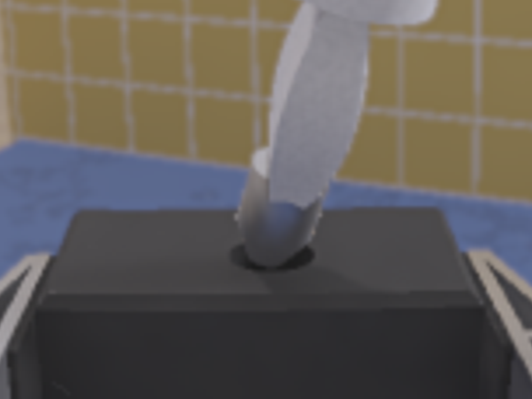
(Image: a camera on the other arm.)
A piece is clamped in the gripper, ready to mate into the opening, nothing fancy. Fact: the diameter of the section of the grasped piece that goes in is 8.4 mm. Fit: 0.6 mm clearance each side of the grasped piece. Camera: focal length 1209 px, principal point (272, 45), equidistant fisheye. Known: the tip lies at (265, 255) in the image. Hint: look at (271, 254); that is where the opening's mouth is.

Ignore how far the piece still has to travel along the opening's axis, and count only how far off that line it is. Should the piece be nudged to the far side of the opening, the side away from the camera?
Yes
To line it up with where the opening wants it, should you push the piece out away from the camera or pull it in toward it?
Push out
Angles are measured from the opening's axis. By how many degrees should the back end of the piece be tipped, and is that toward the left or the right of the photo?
14.8°, toward the left.
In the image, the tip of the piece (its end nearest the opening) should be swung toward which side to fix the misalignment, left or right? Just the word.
right
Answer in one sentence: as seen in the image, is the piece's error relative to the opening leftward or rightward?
Its error is leftward.
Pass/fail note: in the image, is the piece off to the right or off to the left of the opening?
Off to the left
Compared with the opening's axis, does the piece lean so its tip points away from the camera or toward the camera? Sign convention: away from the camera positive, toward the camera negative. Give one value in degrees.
+12.2
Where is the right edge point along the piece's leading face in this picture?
(284, 259)
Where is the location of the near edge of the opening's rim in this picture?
(271, 272)
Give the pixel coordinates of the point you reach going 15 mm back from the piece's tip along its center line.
(301, 138)
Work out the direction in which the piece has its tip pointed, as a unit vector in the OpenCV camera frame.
[-0.25, 0.88, 0.41]
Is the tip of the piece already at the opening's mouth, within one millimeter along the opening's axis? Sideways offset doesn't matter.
yes
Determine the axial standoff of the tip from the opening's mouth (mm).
0.8 mm
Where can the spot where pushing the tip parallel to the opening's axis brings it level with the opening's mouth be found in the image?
(265, 262)
